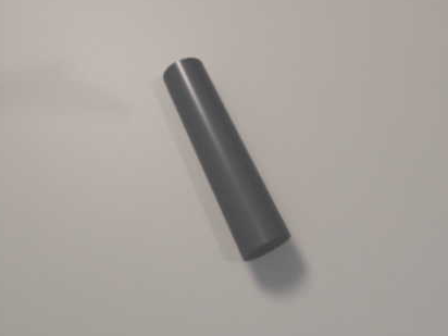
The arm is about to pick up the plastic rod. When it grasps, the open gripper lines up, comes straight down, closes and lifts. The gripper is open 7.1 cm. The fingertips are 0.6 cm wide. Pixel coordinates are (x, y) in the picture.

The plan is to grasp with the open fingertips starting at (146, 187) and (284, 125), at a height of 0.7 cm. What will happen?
It's held firmly, and lifts cleanly.
